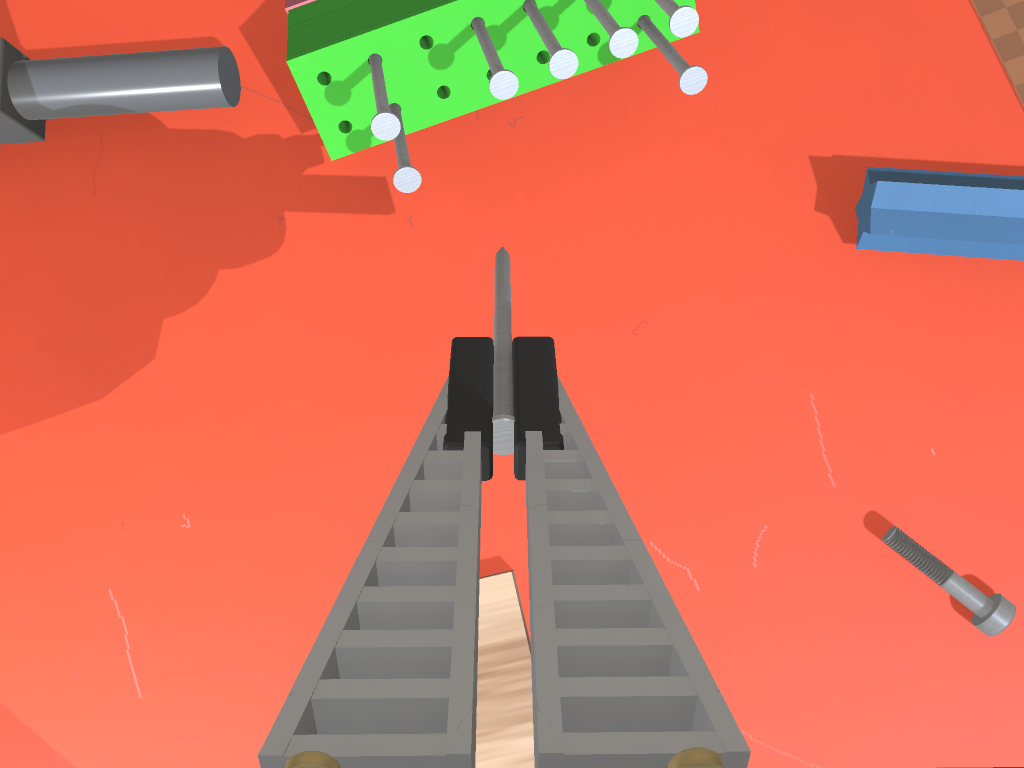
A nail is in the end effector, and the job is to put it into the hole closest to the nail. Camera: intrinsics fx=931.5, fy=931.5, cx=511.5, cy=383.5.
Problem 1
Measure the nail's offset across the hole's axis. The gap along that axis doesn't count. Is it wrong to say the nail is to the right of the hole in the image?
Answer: No

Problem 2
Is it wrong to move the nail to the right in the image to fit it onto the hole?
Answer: Yes

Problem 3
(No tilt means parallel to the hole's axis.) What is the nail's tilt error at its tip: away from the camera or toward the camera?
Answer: The tip is off by 8° away from the camera.

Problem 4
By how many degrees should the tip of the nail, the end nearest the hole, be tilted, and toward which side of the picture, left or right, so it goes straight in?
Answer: 7° to the left

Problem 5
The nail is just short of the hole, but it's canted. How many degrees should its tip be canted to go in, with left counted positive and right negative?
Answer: +7°
